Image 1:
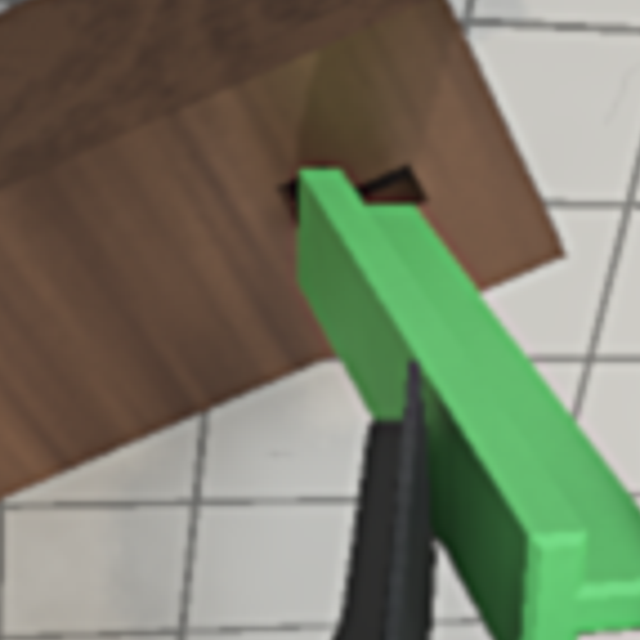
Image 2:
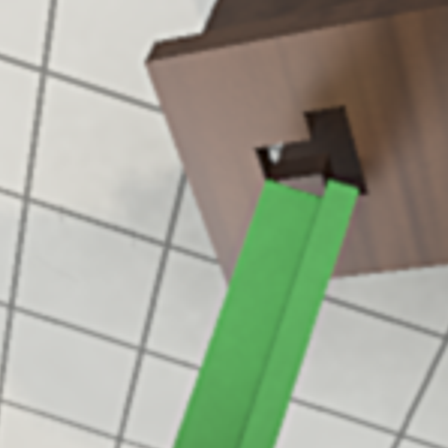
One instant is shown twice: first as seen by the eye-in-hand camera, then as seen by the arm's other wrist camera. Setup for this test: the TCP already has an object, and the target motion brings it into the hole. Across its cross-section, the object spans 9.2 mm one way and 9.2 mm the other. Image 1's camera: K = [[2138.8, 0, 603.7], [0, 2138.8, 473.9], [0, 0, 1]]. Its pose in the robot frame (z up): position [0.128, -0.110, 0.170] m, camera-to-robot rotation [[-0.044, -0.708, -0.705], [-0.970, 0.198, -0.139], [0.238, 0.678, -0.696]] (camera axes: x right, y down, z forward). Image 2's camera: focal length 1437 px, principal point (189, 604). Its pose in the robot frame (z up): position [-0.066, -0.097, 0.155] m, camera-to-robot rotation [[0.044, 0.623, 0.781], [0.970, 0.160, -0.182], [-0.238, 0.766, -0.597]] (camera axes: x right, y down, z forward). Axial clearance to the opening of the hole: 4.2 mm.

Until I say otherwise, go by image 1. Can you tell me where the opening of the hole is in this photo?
(360, 207)
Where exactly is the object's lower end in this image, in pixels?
(355, 223)
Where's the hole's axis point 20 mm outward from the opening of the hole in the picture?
(402, 365)
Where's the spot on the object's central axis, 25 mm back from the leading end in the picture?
(427, 333)
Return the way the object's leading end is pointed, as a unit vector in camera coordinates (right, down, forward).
[-0.30, -0.41, 0.86]
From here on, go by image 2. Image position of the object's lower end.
(308, 198)
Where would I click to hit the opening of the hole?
(307, 158)
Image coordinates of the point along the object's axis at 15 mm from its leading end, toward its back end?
(266, 322)
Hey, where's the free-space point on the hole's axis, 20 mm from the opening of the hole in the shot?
(268, 281)
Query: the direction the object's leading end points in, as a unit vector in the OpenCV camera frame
[0.30, -0.90, 0.31]
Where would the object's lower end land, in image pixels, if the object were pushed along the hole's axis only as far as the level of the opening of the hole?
(316, 174)
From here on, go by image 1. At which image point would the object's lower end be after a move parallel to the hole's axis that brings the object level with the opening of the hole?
(347, 192)
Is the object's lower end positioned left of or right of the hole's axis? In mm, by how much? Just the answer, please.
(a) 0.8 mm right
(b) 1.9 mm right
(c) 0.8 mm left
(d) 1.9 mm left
c
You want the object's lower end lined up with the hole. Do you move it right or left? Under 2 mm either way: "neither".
neither
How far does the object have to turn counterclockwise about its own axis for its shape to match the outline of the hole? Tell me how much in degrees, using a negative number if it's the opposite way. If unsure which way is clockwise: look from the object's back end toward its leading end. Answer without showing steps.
+29
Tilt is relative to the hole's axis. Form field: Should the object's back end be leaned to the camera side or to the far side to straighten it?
The back end should be leaned 17° to the far side.
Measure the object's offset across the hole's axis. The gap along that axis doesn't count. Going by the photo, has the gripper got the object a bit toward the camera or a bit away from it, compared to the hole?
A bit toward the camera, 1.8 mm.
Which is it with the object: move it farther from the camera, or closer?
Move it farther from the camera, 1.8 mm.
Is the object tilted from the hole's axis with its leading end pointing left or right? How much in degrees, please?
7° left
